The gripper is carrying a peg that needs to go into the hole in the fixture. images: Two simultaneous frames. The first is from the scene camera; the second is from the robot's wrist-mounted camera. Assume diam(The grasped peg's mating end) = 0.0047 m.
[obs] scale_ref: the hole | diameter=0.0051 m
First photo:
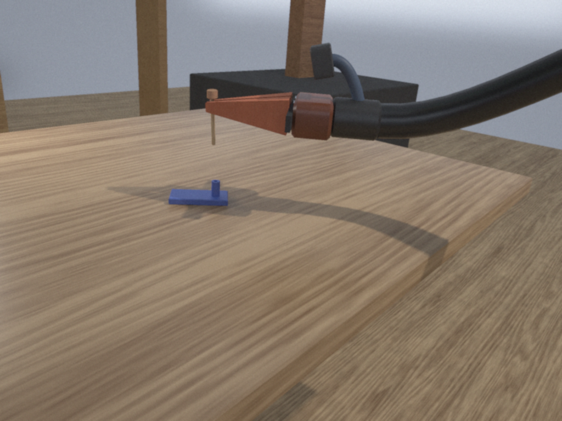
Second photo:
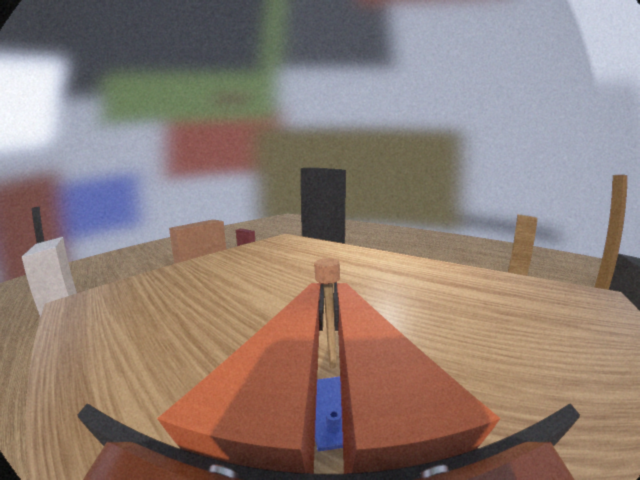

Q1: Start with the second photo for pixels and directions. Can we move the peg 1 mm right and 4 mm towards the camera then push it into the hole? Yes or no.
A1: No. Tilt the peg's top 3 degrees right, pivoting on its tip. Then make that move, and slide it straight in.
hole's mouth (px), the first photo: (215, 181)
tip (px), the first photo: (213, 144)
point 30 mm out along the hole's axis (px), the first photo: (216, 158)
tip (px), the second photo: (332, 366)
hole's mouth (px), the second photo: (333, 414)
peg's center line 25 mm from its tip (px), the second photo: (330, 333)
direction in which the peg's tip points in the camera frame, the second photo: [0.05, 0.98, 0.21]
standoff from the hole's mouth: 47 mm
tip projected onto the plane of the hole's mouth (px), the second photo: (332, 410)
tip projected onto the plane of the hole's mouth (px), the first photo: (212, 181)
